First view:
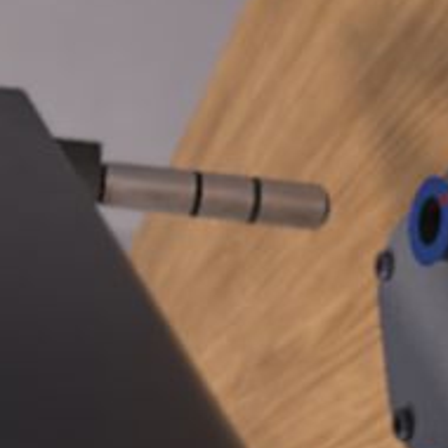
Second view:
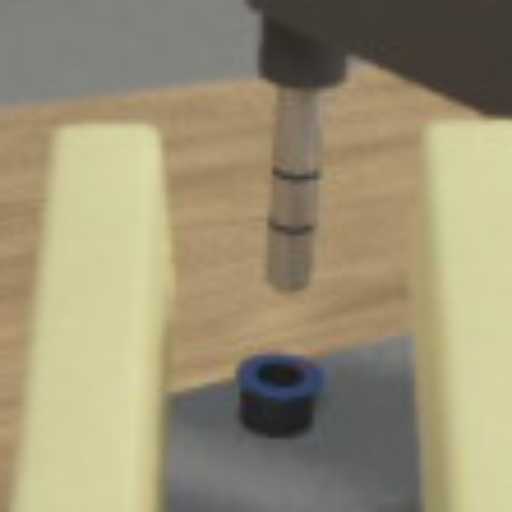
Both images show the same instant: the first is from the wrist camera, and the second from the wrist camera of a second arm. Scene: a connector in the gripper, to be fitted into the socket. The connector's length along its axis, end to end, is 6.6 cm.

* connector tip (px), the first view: [324, 208]
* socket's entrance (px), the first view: [429, 220]
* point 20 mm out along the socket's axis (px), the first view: [273, 203]
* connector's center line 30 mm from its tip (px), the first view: [96, 182]
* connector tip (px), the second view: [287, 285]
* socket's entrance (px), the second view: [279, 375]
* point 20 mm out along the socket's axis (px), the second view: [291, 241]
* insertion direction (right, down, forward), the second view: [-0.09, 0.94, 0.31]
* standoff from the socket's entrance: 13.4 mm
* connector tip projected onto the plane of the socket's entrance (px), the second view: [280, 374]
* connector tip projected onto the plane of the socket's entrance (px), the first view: [430, 220]
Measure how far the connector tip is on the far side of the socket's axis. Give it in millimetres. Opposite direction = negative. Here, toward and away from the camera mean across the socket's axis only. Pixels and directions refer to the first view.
0.0
